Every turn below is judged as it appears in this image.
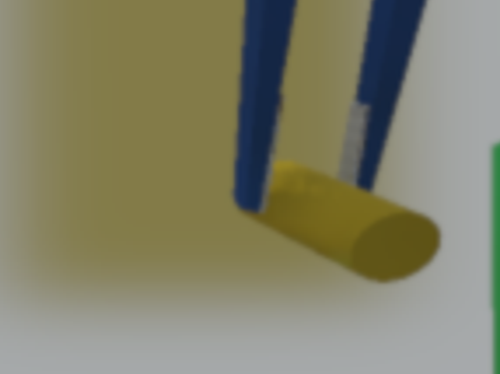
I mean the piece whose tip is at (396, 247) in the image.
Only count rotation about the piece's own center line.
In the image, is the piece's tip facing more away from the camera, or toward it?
Toward

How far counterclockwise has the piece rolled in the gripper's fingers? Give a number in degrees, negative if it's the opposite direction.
16
